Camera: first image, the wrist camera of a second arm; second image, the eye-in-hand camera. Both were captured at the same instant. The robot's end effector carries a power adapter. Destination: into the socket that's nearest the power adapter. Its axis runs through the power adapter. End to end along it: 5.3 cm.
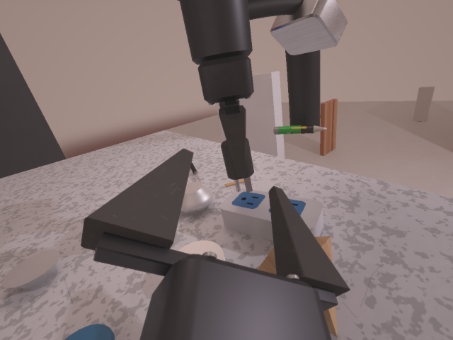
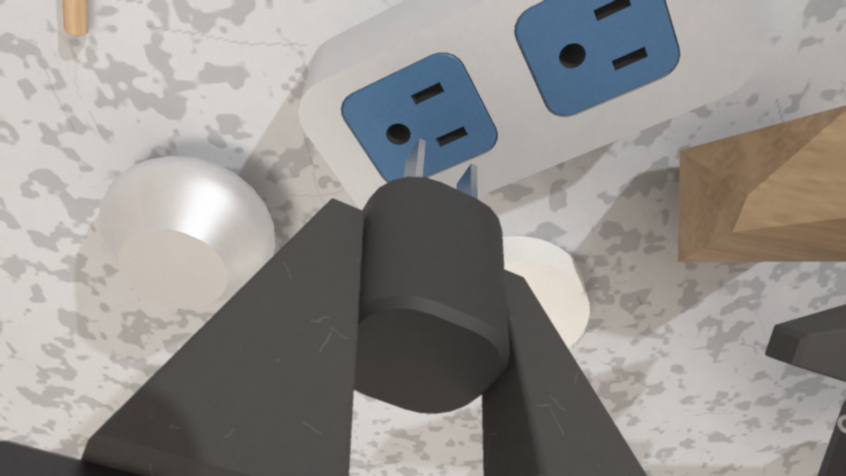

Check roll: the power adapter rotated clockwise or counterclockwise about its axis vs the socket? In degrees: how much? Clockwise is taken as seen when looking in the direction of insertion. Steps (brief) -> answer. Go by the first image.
Across its tip, its midline runs from [236, 191] to [251, 188]
Matched to the socket, that would run from [237, 188] to [251, 190]
So it's rolled about 35° counterclockwise
Final answer: 35 degrees counterclockwise
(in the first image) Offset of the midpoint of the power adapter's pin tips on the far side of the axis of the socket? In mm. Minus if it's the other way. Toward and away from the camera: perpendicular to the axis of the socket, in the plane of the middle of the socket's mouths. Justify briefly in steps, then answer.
The first image: tip at [244, 189], socket at [248, 199]
The second image: tip at [430, 178], socket at [420, 124]
Let g be the gap along the axis, d the offset away from the first image's camera, and s the offset to the right in the first image
s ≈ -2.9 mm
In the first image it looks 10.8 mm out along the axis: 0.84 g + 0.54 d = 10.8
In the second image it looks 2.4 mm across the axis (right is positive): -0.88 d + 0.48 s = 2.4
Solving: g = 15.6 mm, d = -4.3 mm
Final answer: -4.3
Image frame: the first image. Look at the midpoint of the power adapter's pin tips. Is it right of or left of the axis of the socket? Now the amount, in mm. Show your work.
Tip at [244, 189], socket at [248, 199]
Gap along the axis ≈ 15.6 mm
Pushed straight in, it lands at [246, 202]
Its miss has a component of 2.7 px left
Scale that way ≈ 0.92 px/mm
Offset = 2.7 / 0.92 = 2.9 mm
Final answer: 2.9 mm left
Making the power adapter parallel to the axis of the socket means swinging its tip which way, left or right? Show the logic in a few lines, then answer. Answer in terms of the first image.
Tip at [244, 189]
10 mm back along its center line: [242, 181]
If it were straight, that would be at [242, 181]
The difference has a component of 0.4 px left
At about 0.98 px/mm, that's 0.4 / 0.98 = 0.4 mm
Its tail end leans asin(0.4 / 10) = 2° that way, so its tip points right
Final answer: Left
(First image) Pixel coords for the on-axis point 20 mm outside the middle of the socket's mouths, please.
[246, 183]
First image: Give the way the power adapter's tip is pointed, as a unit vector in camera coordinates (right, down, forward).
[0.20, 0.90, 0.39]
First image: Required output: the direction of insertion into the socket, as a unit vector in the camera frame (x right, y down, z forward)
[0.16, 0.90, 0.42]
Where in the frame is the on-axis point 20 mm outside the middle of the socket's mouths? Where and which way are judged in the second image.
[419, 171]
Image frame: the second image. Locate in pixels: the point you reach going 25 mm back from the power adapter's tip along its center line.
[425, 253]
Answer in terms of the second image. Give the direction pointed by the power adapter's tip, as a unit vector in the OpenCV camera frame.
[0.05, -0.65, 0.75]
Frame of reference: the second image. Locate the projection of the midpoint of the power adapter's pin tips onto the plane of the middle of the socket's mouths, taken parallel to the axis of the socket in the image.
[430, 141]
